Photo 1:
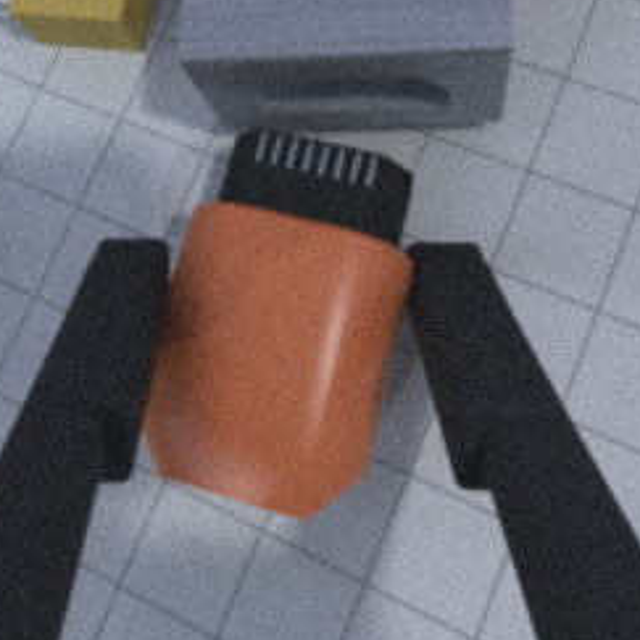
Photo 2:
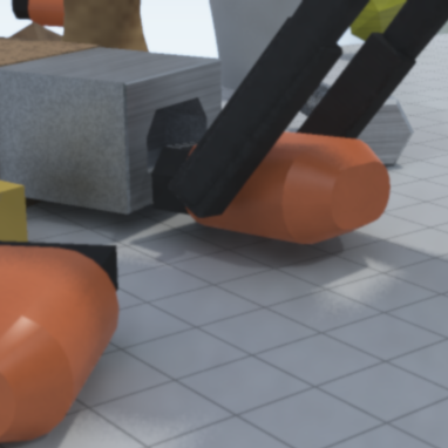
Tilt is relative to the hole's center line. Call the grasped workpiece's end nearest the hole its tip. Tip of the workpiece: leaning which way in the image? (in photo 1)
Right
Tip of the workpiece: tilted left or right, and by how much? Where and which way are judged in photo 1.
Right by 14°
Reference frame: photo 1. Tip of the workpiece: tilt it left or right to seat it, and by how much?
Left by 14°
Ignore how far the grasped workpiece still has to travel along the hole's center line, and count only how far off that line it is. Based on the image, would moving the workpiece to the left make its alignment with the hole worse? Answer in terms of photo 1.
Yes
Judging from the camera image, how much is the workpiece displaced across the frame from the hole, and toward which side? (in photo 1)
3 mm toward the left
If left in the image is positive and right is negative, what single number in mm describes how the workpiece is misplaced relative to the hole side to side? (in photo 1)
+3 mm
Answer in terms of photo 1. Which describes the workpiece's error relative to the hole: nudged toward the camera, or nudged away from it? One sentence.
It's nudged away from the camera.
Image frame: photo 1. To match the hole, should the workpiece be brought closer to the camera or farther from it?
Closer
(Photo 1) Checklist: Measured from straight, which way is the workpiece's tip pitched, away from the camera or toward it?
The tip is pitched 2° away from the camera.
